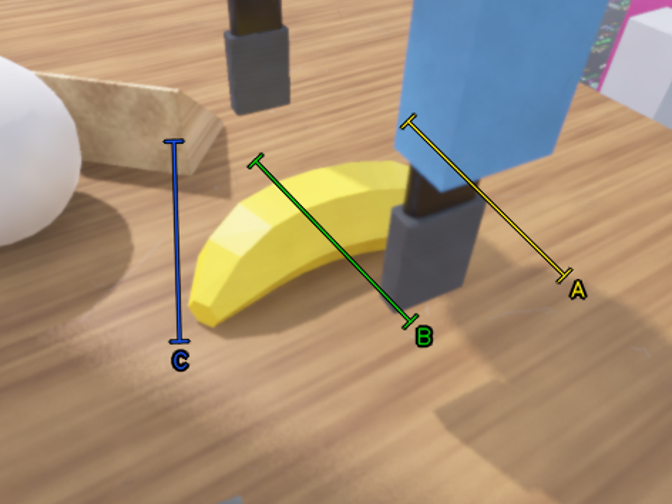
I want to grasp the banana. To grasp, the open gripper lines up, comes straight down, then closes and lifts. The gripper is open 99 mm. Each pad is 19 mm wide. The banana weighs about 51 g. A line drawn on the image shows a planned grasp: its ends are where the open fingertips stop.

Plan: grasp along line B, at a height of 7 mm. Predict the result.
It's held firmly, and lifts cleanly.
